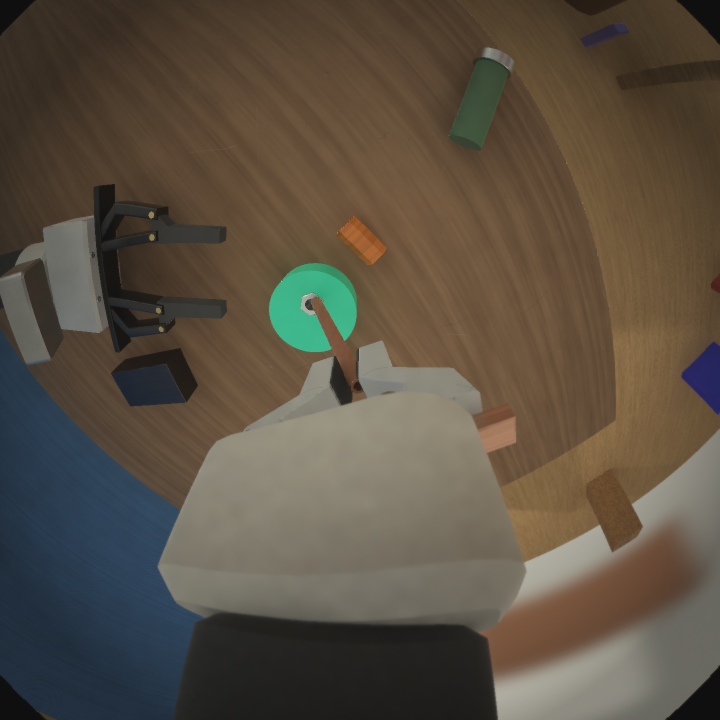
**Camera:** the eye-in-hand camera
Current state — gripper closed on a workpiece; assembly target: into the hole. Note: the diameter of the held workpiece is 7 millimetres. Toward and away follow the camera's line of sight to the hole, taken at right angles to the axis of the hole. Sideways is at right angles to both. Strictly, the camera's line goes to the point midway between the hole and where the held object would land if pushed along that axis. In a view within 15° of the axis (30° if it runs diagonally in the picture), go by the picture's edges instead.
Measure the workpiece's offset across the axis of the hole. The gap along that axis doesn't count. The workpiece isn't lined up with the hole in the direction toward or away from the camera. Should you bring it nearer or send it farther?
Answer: Farther

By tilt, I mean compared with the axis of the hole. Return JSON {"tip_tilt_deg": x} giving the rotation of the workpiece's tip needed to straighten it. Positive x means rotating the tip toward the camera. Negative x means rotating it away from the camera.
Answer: {"tip_tilt_deg": 8}

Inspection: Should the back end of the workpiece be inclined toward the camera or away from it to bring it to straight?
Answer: The back end should be inclined 8° away from the camera.

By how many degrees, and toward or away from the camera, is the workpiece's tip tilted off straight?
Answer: 8 degrees, away from the camera.

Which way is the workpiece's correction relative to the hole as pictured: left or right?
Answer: Left

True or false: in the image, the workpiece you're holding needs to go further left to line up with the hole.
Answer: True

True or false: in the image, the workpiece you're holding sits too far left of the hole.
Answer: False

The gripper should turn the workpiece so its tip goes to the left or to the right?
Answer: So the tip goes to the right.
